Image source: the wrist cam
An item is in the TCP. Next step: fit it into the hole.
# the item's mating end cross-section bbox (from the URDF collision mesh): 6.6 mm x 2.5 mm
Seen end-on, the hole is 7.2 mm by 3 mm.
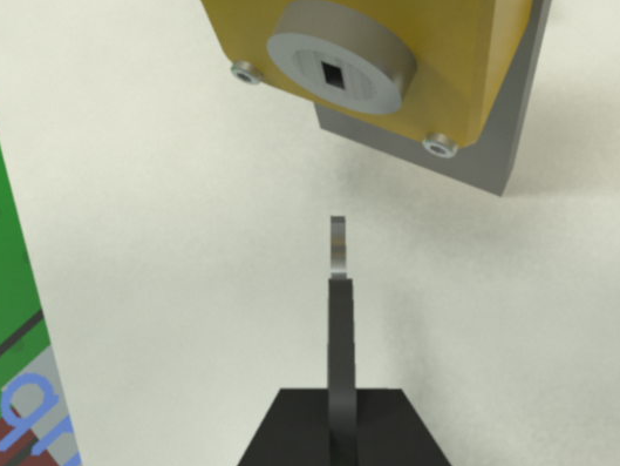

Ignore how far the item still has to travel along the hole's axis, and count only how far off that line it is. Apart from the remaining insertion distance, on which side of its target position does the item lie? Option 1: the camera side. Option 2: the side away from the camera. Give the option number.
2
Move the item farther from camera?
No
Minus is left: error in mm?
10 mm
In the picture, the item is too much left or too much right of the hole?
Too much right
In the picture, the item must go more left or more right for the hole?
More left
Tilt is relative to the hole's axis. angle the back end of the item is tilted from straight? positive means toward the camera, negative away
+30°
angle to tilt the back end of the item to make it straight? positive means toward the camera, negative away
-30°
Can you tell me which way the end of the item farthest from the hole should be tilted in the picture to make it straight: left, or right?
Left
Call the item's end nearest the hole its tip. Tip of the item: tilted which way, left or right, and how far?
18° to the left
